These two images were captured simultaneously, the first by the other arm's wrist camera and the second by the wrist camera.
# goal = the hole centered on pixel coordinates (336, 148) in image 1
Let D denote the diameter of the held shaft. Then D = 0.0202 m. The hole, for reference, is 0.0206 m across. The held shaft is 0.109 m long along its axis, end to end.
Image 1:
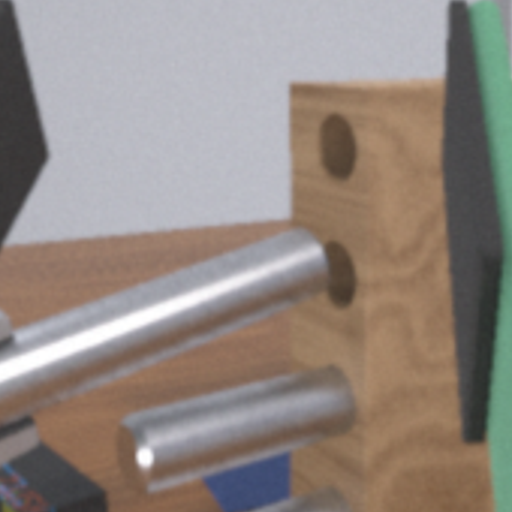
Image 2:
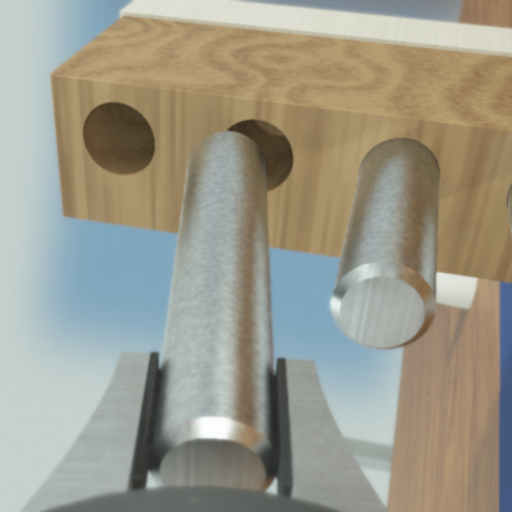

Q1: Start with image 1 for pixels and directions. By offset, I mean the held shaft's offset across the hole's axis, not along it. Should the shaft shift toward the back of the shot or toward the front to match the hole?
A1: Toward the front
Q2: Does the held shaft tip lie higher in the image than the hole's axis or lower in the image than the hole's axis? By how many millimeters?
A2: Lower, 31.1 mm
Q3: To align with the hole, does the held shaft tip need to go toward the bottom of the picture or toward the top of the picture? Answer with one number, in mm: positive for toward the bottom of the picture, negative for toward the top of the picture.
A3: -31.1
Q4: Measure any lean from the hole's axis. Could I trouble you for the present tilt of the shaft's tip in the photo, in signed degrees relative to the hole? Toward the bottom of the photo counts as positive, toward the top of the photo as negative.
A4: -10.9°
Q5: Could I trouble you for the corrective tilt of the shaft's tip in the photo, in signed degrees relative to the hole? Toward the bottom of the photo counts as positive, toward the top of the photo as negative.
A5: +10.9°
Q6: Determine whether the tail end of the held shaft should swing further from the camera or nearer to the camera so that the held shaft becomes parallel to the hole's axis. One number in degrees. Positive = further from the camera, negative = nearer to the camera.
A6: -3.7
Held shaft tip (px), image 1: (314, 259)
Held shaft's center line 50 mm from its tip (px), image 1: (154, 321)
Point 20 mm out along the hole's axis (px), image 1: (277, 153)
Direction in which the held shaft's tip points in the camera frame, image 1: [0.80, -0.24, 0.55]
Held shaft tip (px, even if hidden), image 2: (226, 165)
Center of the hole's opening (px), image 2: (118, 140)
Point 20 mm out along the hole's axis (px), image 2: (93, 169)
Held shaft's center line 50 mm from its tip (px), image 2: (221, 269)
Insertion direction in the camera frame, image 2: [0.23, -0.61, 0.76]
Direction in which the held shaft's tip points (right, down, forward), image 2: [0.03, -0.65, 0.76]
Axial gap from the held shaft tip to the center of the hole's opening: 7.8 mm
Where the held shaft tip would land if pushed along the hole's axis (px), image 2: (232, 154)
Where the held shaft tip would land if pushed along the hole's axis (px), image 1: (336, 255)
